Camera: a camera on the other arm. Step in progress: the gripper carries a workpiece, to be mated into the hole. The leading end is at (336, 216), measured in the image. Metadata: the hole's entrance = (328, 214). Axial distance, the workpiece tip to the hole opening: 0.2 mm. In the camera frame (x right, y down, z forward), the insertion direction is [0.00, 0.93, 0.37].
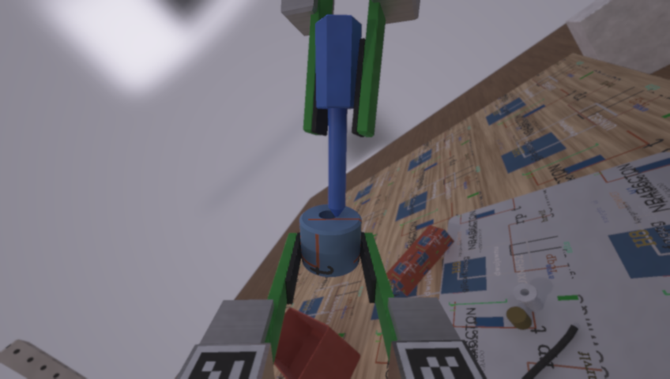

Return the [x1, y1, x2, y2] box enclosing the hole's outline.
[318, 210, 337, 219]

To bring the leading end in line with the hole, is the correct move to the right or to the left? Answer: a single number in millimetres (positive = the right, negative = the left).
-3.7

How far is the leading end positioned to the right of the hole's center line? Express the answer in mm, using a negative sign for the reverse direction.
3.7

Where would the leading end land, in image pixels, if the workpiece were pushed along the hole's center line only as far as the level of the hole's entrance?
(336, 216)

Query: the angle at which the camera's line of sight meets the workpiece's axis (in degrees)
67°

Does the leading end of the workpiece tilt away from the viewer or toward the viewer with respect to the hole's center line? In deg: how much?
toward, 5°

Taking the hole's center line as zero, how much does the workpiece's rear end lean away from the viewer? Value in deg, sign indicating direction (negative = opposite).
5

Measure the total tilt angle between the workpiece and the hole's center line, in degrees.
5°
